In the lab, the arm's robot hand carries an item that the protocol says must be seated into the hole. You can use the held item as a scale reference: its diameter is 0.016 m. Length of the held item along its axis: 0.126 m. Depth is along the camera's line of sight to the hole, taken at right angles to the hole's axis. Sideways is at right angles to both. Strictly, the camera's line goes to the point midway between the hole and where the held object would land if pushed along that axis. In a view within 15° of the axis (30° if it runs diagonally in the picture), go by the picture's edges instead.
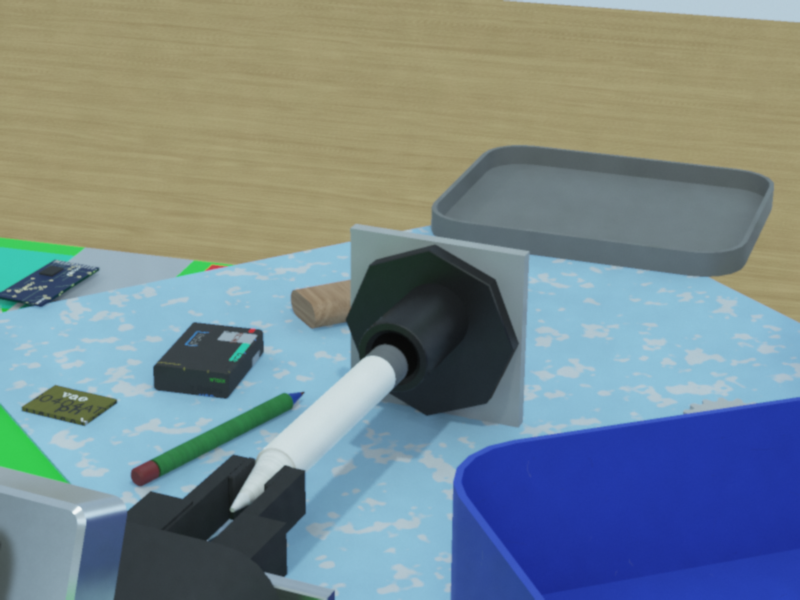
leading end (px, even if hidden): [389, 362]
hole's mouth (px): [392, 357]
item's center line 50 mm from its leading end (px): [333, 415]
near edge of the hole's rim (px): [407, 343]
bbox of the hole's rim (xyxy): [369, 334, 415, 381]
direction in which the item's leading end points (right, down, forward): [0.40, -0.35, 0.85]
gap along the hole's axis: 0.2 cm
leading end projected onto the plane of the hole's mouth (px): [391, 360]
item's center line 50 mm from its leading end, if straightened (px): [334, 416]
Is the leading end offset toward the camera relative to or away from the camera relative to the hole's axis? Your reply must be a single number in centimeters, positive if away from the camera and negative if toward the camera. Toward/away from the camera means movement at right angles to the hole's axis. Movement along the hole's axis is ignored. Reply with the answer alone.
0.1
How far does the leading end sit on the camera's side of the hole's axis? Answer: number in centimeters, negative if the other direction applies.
-0.1
